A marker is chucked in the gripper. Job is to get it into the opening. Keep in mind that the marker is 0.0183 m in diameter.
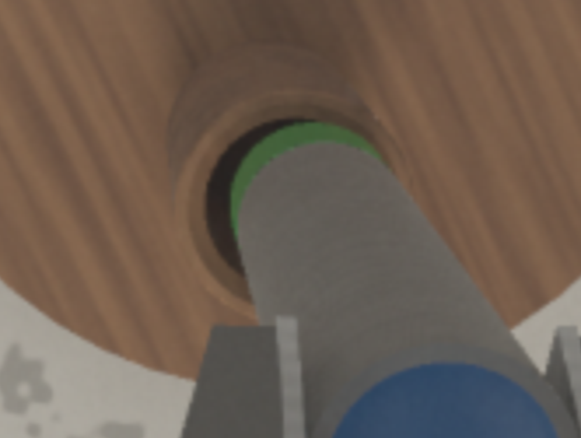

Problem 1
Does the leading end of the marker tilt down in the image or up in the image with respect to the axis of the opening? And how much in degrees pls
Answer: 0 deg
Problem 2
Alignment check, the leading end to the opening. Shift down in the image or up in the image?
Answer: down
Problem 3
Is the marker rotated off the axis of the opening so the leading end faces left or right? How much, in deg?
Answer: 0 deg
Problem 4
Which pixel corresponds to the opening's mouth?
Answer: (294, 209)
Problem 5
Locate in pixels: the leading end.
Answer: (311, 201)
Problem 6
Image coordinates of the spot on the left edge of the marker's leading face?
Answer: (238, 201)
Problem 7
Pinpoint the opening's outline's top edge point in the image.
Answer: (296, 120)
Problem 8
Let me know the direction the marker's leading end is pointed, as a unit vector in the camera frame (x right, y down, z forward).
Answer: [0.03, -0.20, 0.98]
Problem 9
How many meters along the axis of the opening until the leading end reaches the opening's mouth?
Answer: Hard to tell from nearly end-on: probably 0.000 to 0.016 m. A side view would help.
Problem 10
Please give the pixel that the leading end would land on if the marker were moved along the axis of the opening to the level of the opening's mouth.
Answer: (306, 191)
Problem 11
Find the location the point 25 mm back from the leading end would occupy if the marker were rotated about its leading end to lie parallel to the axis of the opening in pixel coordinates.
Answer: (336, 254)
